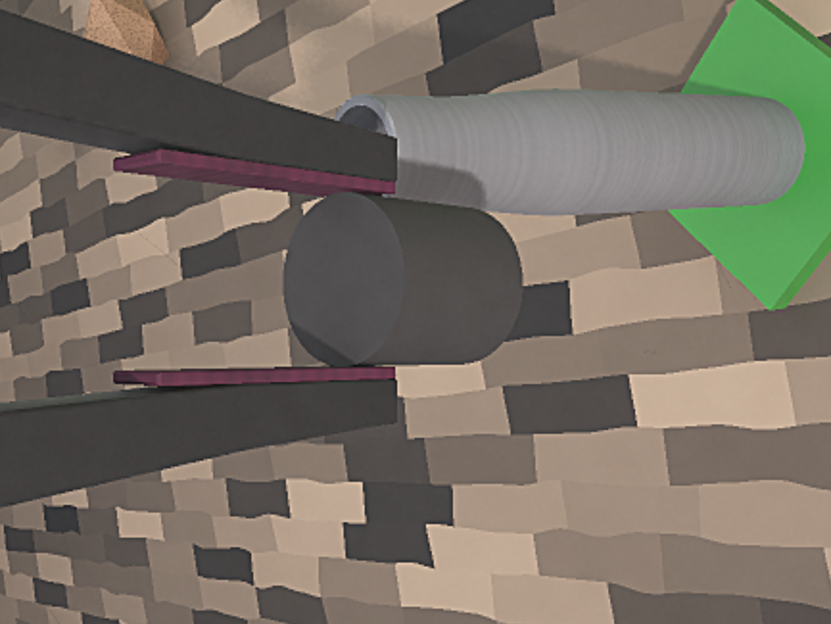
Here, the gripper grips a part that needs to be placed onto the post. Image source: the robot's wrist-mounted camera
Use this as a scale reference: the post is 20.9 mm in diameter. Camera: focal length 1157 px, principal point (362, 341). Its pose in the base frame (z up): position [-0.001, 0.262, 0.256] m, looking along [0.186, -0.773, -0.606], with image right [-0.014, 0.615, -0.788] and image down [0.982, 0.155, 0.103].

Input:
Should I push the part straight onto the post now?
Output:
Not yet. Swing the part's rear end 6° toward the bottom of the picture and 7° further from the camera, pivoting on its leading end. Move the part 22.6 mm toward the top of the picture and 32.3 mm further from the camera. Then push it straight on.
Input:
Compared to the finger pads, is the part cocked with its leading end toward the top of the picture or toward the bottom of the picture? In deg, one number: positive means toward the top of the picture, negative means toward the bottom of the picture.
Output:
0
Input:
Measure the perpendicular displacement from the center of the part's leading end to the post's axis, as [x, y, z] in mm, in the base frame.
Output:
[-19.2, -34.4, 0.0]
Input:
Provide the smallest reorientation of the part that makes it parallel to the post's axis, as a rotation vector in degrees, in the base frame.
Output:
[7, 7, 0]
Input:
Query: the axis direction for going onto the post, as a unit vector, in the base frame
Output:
[0.00, 0.00, -1.00]
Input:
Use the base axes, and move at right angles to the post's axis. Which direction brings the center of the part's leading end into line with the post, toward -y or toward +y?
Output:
-y
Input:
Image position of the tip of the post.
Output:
(359, 153)
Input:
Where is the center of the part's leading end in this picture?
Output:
(461, 286)
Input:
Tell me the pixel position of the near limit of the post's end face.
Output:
(395, 149)
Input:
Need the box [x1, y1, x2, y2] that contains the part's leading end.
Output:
[403, 207, 523, 363]
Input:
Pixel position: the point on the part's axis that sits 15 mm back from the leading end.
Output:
(394, 282)
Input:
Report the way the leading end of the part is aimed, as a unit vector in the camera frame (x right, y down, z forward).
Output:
[0.71, 0.00, 0.71]
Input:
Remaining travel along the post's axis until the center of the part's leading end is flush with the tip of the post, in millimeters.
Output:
6.5 mm
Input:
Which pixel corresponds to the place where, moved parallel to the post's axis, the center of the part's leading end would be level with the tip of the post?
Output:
(491, 283)
